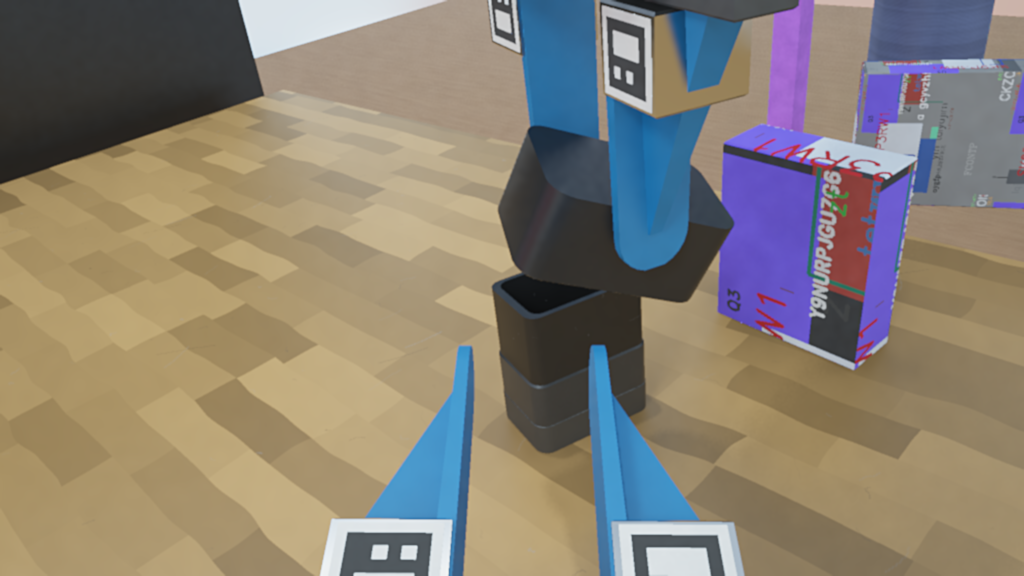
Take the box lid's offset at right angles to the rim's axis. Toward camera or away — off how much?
46 mm toward the camera.
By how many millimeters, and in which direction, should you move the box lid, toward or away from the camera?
46 mm away from the camera
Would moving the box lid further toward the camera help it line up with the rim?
No
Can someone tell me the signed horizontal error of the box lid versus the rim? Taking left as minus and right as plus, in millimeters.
+8 mm
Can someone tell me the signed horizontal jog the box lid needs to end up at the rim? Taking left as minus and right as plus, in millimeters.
-8 mm
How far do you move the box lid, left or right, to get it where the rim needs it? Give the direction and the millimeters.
8 mm left
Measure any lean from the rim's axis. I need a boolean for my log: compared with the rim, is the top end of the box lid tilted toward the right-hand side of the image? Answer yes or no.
yes
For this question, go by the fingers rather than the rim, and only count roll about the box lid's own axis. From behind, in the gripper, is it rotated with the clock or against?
with
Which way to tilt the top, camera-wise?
Away from the camera.
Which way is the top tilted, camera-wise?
Toward the camera.
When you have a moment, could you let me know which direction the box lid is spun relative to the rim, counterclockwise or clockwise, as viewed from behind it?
Clockwise
